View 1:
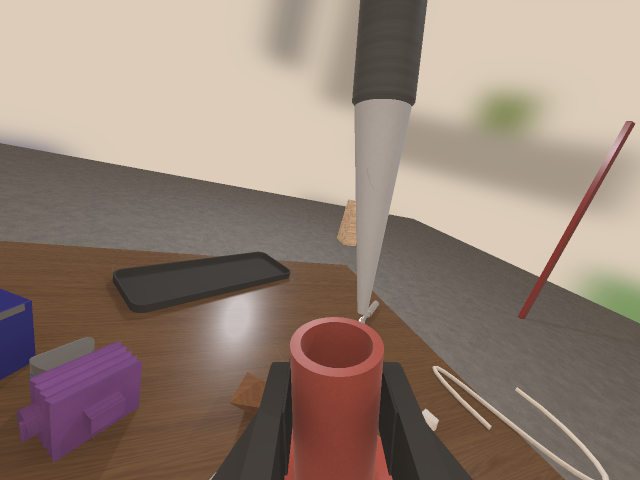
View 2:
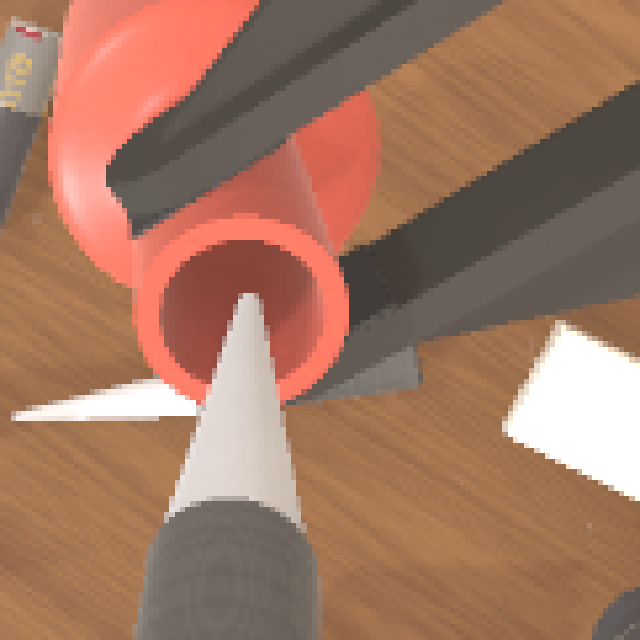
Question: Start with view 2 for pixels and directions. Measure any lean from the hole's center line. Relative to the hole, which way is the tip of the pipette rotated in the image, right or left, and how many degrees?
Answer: Right, 6 degrees
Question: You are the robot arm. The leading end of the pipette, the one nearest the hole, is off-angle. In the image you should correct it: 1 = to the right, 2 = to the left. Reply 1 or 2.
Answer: 2
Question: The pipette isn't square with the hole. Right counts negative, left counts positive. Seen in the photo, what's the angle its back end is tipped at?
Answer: 6°
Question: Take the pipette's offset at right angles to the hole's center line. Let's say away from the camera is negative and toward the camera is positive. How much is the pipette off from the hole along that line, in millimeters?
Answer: +6.3 mm
